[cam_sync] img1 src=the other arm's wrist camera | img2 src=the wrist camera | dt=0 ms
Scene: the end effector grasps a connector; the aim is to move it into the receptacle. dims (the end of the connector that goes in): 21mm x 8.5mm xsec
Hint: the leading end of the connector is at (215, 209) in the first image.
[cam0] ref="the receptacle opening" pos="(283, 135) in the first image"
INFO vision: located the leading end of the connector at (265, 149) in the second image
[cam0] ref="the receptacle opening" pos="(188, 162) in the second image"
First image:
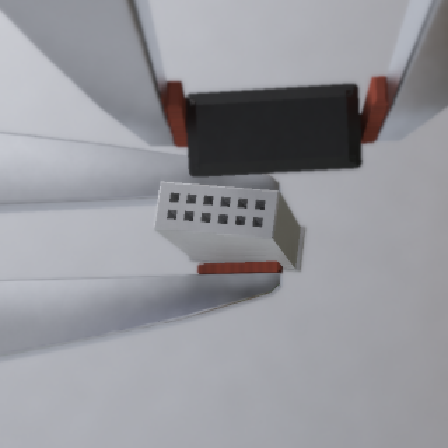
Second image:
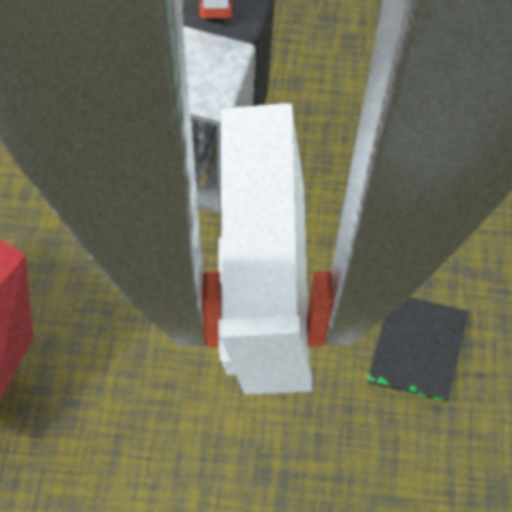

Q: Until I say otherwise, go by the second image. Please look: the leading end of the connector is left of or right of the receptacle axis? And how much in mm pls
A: 9.3 mm right
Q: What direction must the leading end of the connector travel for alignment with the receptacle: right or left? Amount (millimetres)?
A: 9.3 mm left
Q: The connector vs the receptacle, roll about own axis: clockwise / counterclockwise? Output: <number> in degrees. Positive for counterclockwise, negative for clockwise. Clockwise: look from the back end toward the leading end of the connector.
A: 8.2
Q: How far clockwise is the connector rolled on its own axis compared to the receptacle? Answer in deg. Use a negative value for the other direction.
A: -8.2
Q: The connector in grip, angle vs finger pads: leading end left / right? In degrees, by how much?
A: 0.0°
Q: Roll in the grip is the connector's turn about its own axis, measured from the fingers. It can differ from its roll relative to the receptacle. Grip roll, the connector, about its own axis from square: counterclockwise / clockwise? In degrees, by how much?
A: 7.5° counterclockwise
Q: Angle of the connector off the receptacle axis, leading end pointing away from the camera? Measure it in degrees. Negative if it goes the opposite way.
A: -0.9
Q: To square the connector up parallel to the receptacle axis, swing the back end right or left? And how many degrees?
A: 17.5° left
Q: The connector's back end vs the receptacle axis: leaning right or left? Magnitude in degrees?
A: 17.5° right
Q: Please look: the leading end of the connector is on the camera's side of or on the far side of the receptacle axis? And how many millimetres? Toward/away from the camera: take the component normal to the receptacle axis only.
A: 14.2 mm to the camera's side
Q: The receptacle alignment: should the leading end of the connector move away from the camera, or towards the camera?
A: Away
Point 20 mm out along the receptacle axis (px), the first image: (290, 138)
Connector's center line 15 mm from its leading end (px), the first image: (233, 229)
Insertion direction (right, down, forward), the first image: [-0.10, 0.07, -0.99]
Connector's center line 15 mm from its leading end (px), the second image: (267, 254)
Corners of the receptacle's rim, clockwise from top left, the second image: (154, 108), (217, 125), (217, 209), (162, 194)
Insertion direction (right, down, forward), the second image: [0.28, -0.90, 0.35]
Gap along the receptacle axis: 2.8 mm
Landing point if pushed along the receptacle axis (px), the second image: (271, 132)
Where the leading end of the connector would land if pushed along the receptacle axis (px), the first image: (213, 210)
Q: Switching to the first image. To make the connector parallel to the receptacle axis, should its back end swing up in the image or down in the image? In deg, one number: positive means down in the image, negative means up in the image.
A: -16.8
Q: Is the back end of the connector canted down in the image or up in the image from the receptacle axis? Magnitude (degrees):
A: 16.8° down
